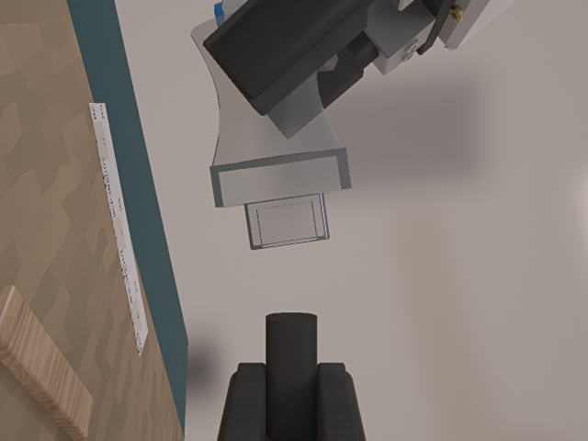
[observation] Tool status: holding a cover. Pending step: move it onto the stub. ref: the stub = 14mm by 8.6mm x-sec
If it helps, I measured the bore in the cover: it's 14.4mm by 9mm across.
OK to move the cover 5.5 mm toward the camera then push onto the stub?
No. That move goes the wrong way. Tilt the cover's tail end 8.2° right, pivoting on its leading end. Twist it 2.1° clockwise, as seen from its tail end. Move the cover 5.5 mm away from the camera. Then guide it straight on.

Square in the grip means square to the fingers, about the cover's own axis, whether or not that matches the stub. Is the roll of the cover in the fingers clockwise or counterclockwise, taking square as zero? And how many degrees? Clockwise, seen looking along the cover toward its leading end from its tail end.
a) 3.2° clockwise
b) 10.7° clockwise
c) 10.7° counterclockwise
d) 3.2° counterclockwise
c

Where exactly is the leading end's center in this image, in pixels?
(289,242)

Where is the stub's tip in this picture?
(291,316)

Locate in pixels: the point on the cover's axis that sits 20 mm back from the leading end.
(278,164)

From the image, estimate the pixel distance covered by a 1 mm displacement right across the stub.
3.7

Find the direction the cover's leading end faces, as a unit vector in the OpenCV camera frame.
[0.14, 0.99, 0.02]

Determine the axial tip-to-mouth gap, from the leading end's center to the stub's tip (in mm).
20.4

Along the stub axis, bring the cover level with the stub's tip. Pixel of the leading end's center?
(289,322)
